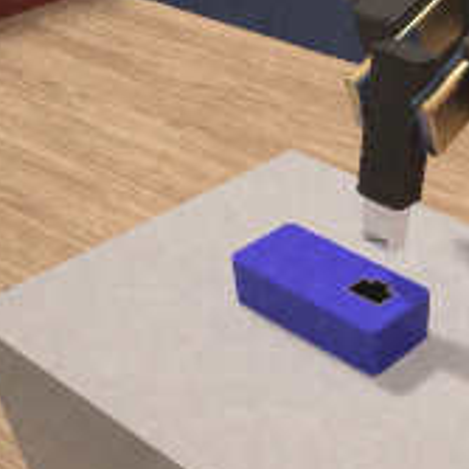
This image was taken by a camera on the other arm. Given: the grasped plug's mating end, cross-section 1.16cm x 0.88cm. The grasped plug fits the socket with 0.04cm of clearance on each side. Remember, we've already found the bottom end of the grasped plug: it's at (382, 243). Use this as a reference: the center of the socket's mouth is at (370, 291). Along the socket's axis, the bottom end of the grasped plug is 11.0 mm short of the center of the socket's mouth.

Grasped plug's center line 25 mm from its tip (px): (392, 163)
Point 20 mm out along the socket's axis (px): (369, 233)
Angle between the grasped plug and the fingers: 63.4°
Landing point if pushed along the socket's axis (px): (383, 274)
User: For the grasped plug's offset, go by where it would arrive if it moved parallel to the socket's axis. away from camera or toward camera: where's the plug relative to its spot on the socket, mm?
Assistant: away from camera, 8.8 mm
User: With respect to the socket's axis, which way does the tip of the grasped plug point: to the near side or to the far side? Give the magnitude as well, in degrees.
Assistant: Near side, 4.1°
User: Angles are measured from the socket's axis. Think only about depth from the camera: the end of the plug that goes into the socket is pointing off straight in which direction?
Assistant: Toward the camera
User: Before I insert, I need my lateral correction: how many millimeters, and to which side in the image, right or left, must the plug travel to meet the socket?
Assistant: 3.7 mm, left
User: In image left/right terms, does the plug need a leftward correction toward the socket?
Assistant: Yes
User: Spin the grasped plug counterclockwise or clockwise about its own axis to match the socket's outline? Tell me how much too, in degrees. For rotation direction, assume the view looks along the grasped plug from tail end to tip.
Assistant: Hard to tell from this view: somewhere between 12.0° clockwise and 17.0° counterclockwise. A closer look or another angle would help.
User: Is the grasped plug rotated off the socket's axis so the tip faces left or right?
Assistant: Left
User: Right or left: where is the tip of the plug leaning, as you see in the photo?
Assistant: left
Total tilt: 8.3°
